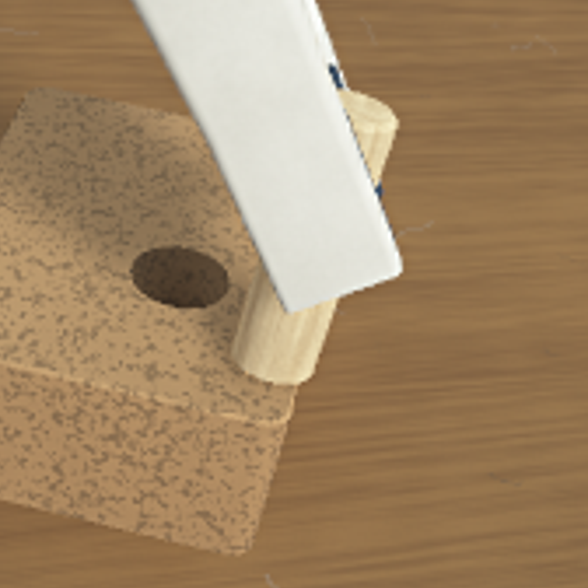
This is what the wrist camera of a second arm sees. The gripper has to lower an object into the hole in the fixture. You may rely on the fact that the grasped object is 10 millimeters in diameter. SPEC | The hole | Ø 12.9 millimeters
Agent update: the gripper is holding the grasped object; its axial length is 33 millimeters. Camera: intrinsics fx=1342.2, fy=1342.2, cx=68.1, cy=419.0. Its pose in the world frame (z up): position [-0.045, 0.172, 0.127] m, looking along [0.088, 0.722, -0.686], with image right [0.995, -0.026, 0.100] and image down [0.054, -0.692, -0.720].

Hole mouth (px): (180, 276)
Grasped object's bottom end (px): (271, 364)
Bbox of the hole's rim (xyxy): [130, 246, 229, 308]
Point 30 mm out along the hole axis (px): (222, 65)
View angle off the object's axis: 59 degrees
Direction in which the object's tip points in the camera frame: [-0.18, 0.80, 0.58]
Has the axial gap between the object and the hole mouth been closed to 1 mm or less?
Yes
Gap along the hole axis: 0.8 mm
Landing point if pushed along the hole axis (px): (269, 369)
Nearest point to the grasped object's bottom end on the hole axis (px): (181, 271)
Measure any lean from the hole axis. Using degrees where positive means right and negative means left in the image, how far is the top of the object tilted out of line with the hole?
3°
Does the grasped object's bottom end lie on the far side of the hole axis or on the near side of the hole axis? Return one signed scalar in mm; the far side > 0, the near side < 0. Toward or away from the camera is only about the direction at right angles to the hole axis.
-14.1
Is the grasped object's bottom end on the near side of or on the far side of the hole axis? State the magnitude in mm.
Near side, 14.1 mm
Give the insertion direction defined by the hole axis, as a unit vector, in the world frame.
[0.00, 0.00, -1.00]
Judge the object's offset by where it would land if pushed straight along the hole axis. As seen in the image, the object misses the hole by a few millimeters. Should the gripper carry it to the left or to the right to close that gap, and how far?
To the left, 13.3 mm
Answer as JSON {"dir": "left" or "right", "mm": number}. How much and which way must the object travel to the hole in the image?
{"dir": "left", "mm": 13.3}
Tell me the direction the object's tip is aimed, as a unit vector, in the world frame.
[-0.08, -0.13, -0.99]
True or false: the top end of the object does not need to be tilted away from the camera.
True
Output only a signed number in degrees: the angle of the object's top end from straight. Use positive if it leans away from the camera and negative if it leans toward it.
9
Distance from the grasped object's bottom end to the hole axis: 19.4 mm
